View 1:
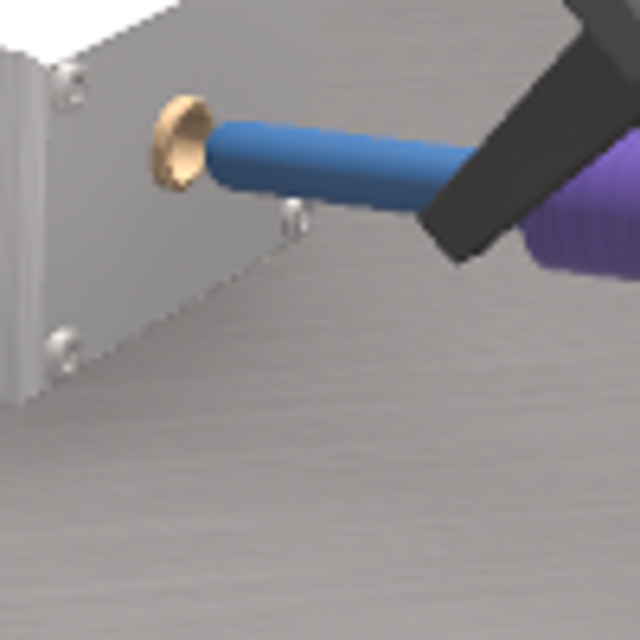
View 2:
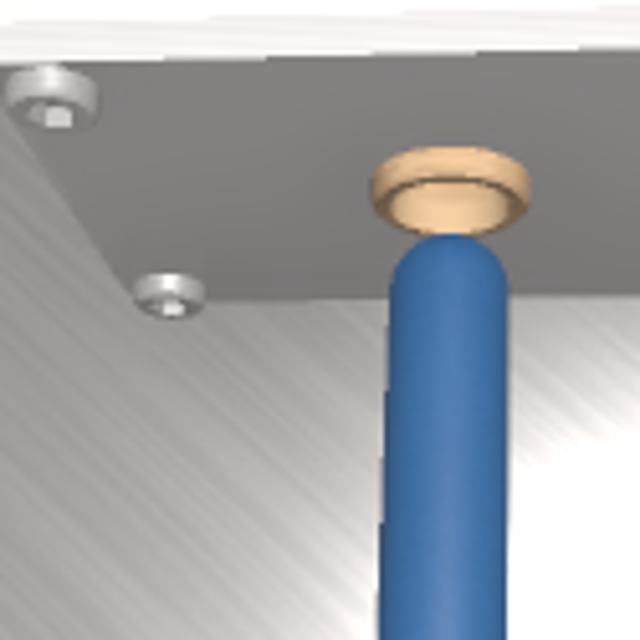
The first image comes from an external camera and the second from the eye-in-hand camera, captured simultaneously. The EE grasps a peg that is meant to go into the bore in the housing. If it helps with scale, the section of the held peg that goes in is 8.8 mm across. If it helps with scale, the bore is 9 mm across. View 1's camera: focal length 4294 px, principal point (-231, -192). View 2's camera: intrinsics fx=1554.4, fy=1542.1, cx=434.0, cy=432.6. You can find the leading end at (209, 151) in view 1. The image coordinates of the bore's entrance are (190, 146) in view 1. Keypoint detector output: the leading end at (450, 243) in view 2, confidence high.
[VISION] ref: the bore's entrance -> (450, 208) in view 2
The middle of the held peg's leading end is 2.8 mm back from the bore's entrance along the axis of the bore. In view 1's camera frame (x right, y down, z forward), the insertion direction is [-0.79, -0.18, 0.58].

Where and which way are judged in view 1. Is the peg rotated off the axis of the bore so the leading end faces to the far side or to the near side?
Far side

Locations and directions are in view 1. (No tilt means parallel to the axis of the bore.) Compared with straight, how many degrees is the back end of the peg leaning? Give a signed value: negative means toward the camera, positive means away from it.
-3°

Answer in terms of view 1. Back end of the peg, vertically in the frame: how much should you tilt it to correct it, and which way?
6°, down

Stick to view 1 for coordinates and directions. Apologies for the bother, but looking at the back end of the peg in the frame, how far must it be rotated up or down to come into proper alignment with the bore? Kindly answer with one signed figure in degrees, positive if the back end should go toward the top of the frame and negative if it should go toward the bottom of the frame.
-6°

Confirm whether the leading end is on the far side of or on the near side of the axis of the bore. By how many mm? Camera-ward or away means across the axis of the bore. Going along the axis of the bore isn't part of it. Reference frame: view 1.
0 mm
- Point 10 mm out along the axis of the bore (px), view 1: (259, 164)
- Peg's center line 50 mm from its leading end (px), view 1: (574, 198)
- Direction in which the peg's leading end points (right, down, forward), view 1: [-0.78, -0.06, 0.62]
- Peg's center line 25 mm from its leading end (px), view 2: (444, 562)
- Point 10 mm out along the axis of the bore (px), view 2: (450, 334)
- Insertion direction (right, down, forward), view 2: [0.01, -0.96, 0.29]
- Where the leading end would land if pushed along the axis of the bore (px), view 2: (450, 209)
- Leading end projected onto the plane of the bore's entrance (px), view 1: (190, 146)
